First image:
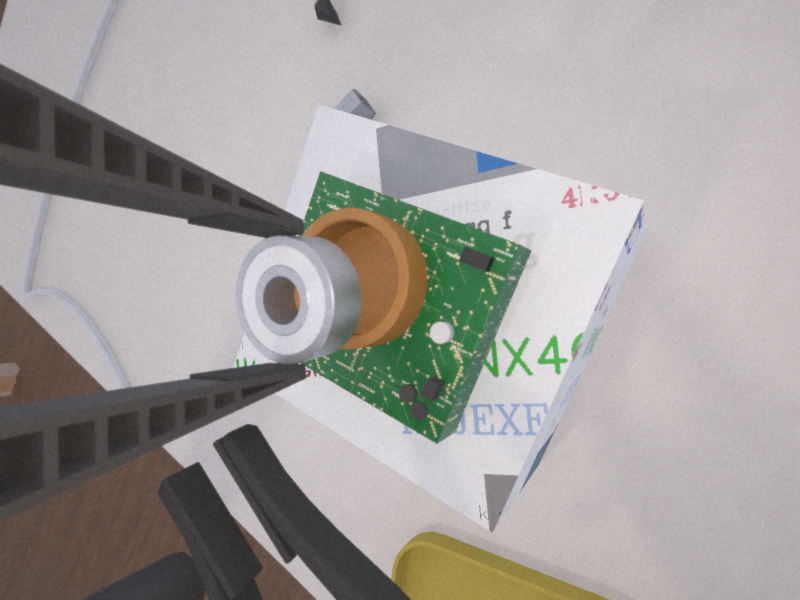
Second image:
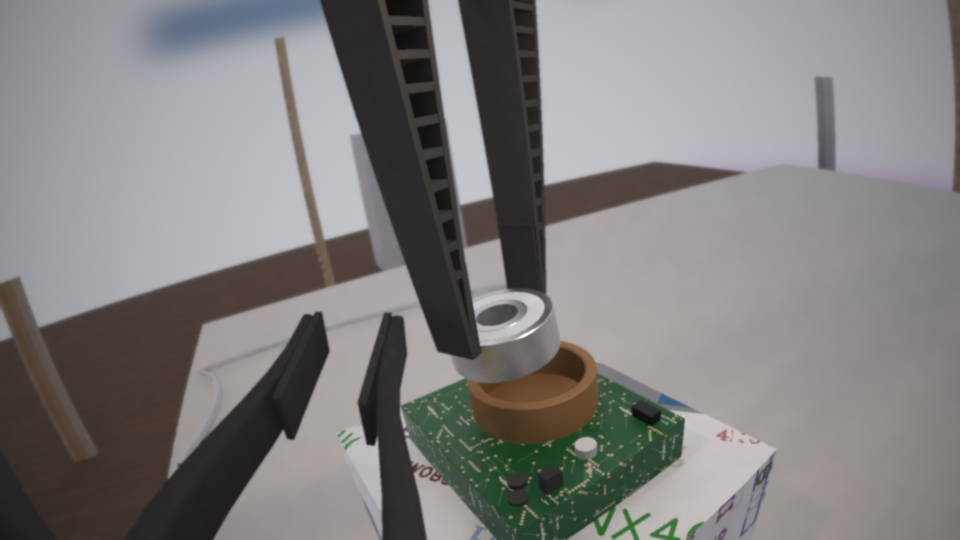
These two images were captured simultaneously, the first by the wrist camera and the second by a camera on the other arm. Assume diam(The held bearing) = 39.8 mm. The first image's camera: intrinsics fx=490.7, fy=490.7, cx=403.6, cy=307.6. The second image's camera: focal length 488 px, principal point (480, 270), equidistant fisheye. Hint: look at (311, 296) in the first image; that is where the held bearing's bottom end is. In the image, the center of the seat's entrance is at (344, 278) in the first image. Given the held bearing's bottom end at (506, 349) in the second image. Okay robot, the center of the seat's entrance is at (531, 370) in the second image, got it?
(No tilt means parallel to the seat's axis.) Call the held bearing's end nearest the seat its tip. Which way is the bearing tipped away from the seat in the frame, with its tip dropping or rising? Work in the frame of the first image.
rising

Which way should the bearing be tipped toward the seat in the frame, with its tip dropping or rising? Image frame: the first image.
dropping

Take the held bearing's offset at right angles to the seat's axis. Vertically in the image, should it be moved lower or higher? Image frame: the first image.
Higher

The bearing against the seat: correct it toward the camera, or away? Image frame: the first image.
toward the camera

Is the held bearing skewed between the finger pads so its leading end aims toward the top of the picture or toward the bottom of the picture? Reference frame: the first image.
Up

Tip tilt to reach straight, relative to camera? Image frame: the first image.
2° away from the camera.

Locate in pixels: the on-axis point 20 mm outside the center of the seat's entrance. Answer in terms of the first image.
(309, 275)

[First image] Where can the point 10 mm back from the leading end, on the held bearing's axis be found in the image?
(291, 299)

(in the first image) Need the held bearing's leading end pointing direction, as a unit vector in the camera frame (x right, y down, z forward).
[0.48, -0.10, 0.87]

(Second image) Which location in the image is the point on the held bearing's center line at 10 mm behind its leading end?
(500, 325)

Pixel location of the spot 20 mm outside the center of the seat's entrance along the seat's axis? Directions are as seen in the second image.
(525, 323)

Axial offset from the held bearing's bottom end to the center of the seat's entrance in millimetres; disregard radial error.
11.7 mm

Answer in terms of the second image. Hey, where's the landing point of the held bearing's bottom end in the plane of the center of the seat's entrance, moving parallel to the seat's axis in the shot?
(510, 376)

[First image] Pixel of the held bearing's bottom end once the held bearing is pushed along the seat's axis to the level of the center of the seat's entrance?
(332, 297)
